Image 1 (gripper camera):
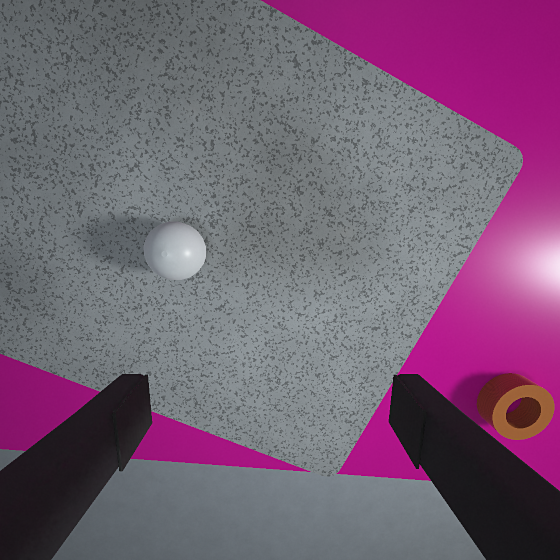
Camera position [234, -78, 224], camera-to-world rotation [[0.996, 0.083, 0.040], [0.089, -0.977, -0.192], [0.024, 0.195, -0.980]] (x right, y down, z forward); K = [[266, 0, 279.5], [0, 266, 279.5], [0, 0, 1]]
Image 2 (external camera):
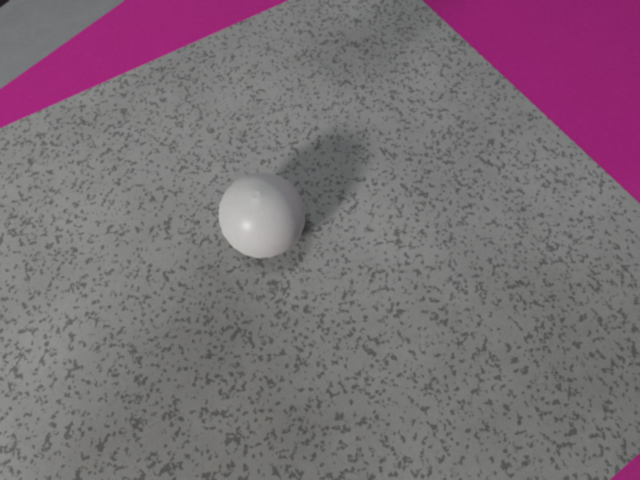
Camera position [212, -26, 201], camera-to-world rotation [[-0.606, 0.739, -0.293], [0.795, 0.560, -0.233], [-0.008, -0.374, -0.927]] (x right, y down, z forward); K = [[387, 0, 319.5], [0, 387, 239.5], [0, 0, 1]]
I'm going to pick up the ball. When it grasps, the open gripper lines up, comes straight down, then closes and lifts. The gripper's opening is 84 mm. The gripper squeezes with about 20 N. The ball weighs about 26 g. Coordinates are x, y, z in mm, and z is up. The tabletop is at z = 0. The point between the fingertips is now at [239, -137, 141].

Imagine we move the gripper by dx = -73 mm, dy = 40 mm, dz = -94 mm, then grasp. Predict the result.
The fingers miss it, and close on air.

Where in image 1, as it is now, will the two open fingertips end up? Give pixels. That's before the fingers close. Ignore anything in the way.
[101, 245] and [230, 246]

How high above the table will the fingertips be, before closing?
47 mm

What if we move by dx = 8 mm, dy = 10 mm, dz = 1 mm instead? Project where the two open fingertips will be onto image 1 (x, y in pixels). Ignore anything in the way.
[172, 376] and [418, 376]

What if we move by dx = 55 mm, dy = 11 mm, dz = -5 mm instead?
[310, 373] and [533, 373]

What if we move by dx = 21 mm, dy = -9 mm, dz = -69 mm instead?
[237, 342] and [373, 342]

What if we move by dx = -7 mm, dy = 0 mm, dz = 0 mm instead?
[130, 397] and [371, 397]

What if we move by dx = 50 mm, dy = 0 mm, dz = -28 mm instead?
[289, 367] and [470, 367]

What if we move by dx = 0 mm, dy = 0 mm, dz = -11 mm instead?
[163, 380] and [378, 380]
